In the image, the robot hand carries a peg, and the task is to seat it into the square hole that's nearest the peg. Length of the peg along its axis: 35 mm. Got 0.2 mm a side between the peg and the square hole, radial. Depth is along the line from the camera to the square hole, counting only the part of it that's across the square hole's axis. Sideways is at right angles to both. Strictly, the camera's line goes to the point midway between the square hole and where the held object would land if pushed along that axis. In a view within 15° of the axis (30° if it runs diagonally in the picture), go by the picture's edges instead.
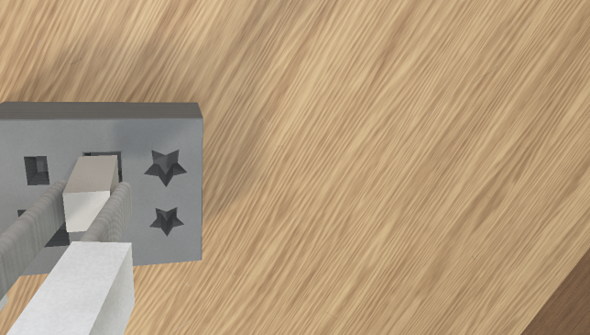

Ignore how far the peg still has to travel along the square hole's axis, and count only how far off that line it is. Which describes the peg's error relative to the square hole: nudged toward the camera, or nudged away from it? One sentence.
It's nudged toward the camera.
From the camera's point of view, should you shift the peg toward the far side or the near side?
The far side
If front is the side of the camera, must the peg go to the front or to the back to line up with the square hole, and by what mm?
To the back, 2.4 mm.
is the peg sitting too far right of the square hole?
no
